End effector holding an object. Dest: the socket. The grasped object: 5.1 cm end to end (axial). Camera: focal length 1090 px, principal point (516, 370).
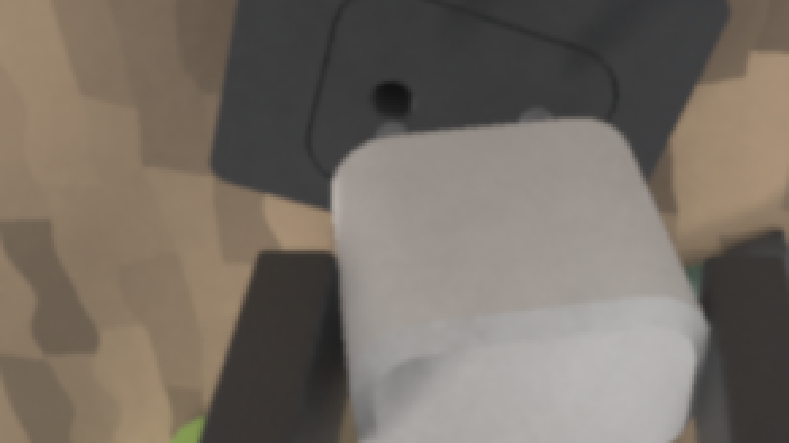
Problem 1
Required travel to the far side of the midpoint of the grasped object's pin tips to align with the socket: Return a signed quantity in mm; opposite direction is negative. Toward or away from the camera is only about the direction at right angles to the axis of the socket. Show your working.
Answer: Tip at (464, 127), socket at (459, 121)
Gap along the axis ≈ 6.3 mm
Pushed straight in, it lands at (466, 103)
Its miss has a component of 18.4 px to the near side
Scale that way ≈ 6.54 px/mm
Offset = 18.4 / 6.54 = 2.8 mm
Answer: 2.8
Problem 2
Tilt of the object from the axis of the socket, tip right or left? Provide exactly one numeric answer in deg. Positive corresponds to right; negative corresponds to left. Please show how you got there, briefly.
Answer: Tip at (464, 127)
50 mm back along its center line: (534, 400)
If it were straight, that would be at (437, 389)
The difference has a component of 98.1 px right
At about 10.14 px/mm, that's 98.1 / 10.14 = 9.7 mm
Its rear end leans asin(9.7 / 50) = 11° that way, so its tip points left
Answer: -11
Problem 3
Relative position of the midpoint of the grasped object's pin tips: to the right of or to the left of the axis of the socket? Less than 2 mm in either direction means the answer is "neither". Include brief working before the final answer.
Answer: Tip at (464, 127), socket at (459, 121)
Gap along the axis ≈ 6.3 mm
Pushed straight in, it lands at (466, 103)
Its miss has a component of 5.2 px right
Scale that way ≈ 7.34 px/mm
Offset = 5.2 / 7.34 = 0.7 mm
Answer: neither
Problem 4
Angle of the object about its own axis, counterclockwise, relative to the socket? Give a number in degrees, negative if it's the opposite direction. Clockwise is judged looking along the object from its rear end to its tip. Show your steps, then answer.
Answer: Across its tip, its midline runs from (376, 136) to (550, 119)
Matched to the socket, that would run from (378, 110) to (545, 144)
So it's rolled about 19° counterclockwise
Answer: 19
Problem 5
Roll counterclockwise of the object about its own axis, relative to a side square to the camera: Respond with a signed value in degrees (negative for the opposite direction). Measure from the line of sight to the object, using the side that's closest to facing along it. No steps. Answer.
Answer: -10
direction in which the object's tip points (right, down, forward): [-0.17, -0.70, 0.70]
